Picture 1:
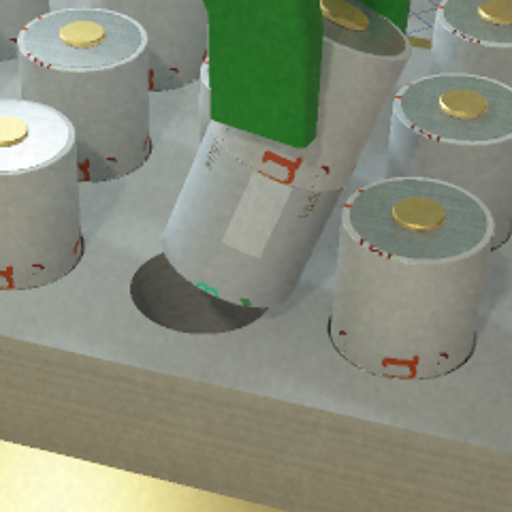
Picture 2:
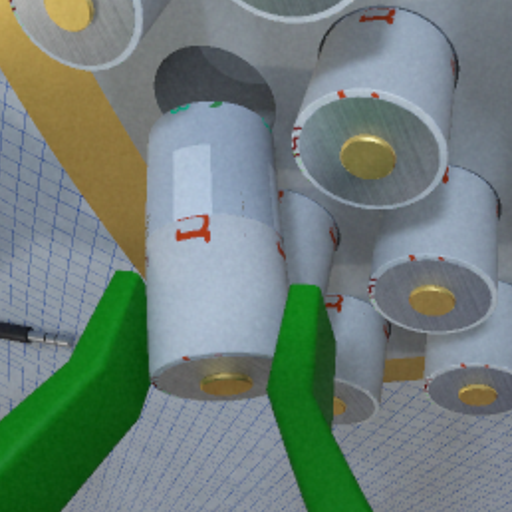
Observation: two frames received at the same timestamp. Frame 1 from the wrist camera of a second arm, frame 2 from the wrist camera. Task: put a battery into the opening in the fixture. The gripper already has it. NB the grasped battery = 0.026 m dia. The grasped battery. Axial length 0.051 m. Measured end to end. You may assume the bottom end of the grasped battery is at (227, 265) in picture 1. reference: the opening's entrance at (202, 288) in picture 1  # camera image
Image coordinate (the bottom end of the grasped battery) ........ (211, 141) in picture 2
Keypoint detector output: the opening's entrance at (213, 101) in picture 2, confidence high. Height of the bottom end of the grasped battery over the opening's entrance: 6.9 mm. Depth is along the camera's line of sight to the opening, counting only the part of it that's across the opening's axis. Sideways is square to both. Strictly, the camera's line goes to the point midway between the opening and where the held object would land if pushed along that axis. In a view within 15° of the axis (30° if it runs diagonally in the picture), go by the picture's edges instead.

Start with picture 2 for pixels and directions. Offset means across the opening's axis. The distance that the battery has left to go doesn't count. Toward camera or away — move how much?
3.8 mm toward the camera.

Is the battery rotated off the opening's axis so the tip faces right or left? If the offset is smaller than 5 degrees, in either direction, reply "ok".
Left

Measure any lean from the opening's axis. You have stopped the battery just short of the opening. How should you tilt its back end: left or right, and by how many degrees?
Left, 20.8°

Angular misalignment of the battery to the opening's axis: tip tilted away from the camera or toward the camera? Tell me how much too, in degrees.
4.0 degrees toward

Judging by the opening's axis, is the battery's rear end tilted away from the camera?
Yes
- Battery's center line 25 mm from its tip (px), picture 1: (280, 148)
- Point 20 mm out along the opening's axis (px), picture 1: (204, 198)
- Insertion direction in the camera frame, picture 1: [-0.02, 0.70, 0.71]
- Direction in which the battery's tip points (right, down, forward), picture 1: [-0.36, 0.72, 0.59]
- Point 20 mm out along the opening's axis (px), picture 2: (181, 166)
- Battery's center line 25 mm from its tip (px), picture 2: (215, 250)
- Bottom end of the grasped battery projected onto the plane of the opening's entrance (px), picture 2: (220, 120)
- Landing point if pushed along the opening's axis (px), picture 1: (226, 295)

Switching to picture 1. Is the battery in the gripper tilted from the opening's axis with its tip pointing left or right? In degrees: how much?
20.3 degrees left

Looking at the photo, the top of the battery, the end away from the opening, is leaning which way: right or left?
right
